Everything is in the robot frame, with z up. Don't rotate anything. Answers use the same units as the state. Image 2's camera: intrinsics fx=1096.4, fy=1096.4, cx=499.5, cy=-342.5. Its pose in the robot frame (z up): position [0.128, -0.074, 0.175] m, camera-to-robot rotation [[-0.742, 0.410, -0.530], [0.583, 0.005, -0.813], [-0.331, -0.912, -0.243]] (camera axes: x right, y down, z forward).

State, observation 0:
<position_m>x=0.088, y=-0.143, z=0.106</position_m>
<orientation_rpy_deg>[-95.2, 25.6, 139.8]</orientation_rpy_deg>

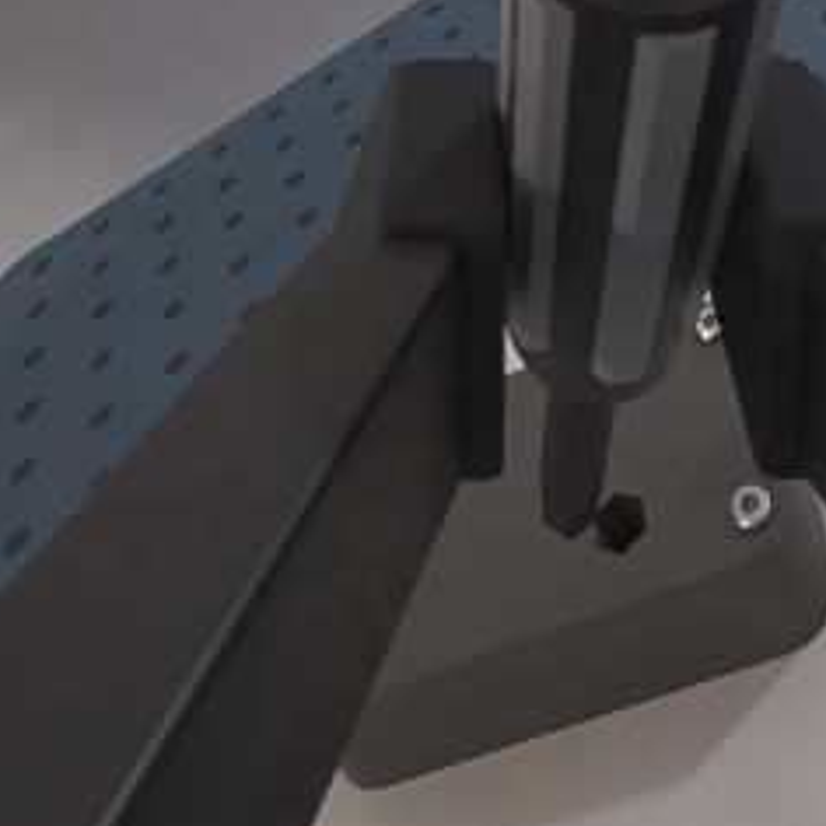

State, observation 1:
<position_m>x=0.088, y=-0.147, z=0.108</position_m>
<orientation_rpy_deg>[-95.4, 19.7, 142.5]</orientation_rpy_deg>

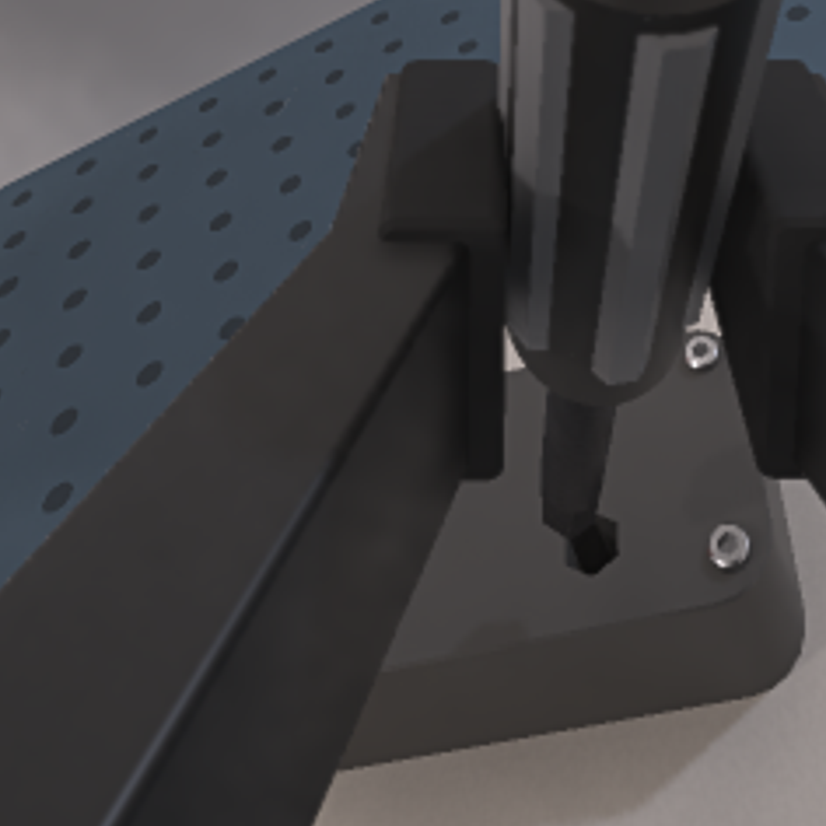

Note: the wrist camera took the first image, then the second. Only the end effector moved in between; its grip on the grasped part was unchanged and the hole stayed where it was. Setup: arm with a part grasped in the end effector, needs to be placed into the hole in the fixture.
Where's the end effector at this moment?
x=0.088, y=-0.147, z=0.108
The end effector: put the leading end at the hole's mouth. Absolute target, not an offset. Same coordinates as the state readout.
x=0.086, y=-0.149, z=0.097
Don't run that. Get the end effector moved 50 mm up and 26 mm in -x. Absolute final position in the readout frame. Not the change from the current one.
x=0.062, y=-0.147, z=0.158
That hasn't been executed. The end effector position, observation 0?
x=0.088, y=-0.143, z=0.106
